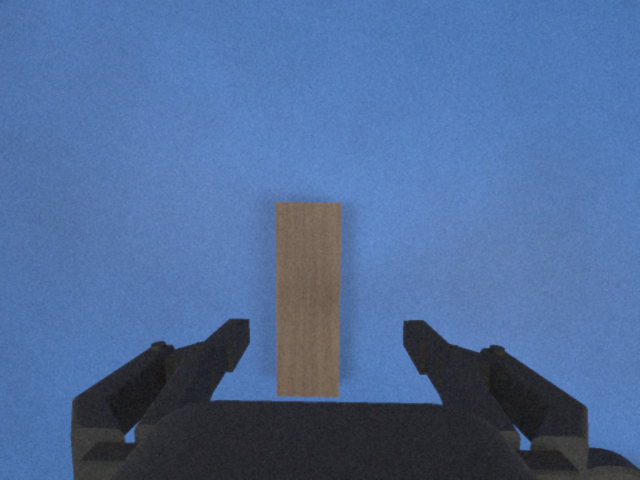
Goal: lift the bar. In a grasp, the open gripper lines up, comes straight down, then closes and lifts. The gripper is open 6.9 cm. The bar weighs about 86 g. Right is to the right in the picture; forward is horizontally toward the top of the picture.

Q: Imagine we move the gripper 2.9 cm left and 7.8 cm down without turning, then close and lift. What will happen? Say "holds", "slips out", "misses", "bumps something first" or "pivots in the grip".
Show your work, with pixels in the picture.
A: Open fingertips: (236, 288) and (334, 289)
Their height above the table: 1.4 cm
Way in: a finger hits the bar at (335, 285).
Answer: bumps something first

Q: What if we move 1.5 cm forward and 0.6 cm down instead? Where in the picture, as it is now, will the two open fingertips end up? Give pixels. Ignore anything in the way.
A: (252, 295) and (400, 296)

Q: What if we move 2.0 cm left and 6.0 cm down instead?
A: (241, 295) and (348, 296)
